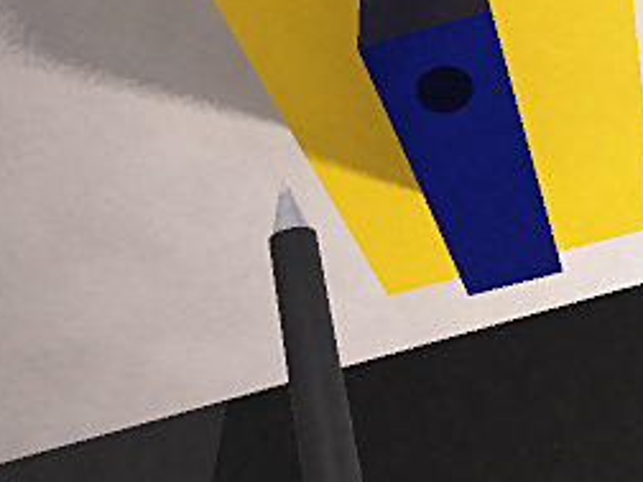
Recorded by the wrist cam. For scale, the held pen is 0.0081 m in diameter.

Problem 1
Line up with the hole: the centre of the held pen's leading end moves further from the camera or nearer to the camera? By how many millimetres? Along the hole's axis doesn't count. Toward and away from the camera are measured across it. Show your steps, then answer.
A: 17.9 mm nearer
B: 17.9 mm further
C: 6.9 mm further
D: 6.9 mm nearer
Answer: Leading end at [283, 180], hole at [444, 90]
Gap along the axis ≈ 5.0 mm
Pushed straight in, it lands at [286, 162]
Its miss has a component of 77.0 px further from the camera
Scale that way ≈ 4.31 px/mm
Offset = 77.0 / 4.31 = 17.9 mm
Answer: A

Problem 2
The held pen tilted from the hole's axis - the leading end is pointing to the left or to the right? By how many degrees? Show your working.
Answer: Leading end at [283, 180]
30 mm back along its center line: [310, 344]
If it were straight, that would be at [259, 322]
The difference has a component of 45.5 px to the right
At about 6.8 px/mm, that's 45.5 / 6.8 = 6.7 mm
Its back end leans asin(6.7 / 30) = 13° that way, so its leading end points to the left
Answer: Left, 13°

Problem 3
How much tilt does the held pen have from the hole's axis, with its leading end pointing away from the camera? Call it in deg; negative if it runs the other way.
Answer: -19
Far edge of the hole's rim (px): [441, 113]
